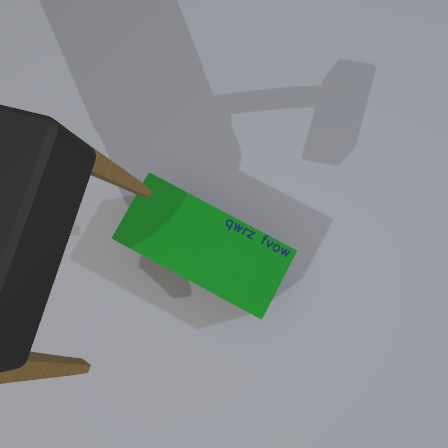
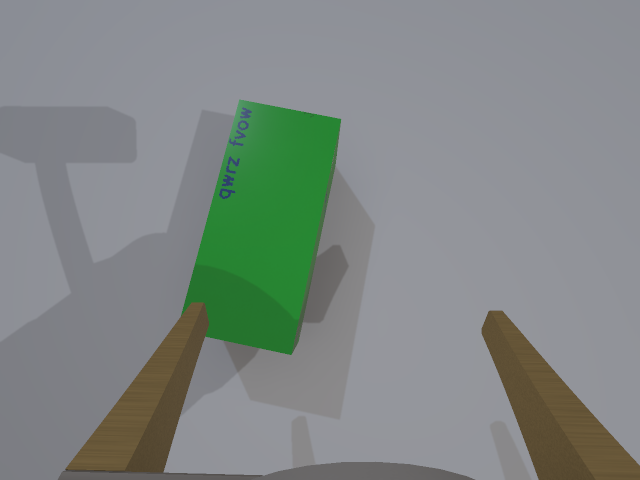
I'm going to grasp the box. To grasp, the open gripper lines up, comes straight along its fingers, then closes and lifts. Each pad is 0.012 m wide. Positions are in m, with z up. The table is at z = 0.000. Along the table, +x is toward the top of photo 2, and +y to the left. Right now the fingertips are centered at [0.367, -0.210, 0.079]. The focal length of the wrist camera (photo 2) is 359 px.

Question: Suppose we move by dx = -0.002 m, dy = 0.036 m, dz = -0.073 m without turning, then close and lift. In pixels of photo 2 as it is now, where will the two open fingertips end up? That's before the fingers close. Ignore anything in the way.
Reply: [181, 314] and [360, 319]

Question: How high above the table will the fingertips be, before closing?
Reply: 0.006 m

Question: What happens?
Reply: It's held firmly, and lifts cleanly.

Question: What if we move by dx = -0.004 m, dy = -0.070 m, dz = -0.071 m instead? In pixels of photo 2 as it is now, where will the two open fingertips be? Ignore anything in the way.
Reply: [373, 318] and [554, 323]

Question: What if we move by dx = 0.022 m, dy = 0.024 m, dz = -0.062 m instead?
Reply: [199, 268] and [384, 273]

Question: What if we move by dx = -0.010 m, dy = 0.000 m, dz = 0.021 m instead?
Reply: [183, 347] and [519, 356]

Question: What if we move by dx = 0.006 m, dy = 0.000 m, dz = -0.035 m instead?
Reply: [231, 298] and [448, 304]

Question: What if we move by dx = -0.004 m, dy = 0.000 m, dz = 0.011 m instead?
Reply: [196, 325] and [502, 333]

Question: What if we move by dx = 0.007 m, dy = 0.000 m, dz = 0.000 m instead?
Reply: [208, 292] and [483, 299]
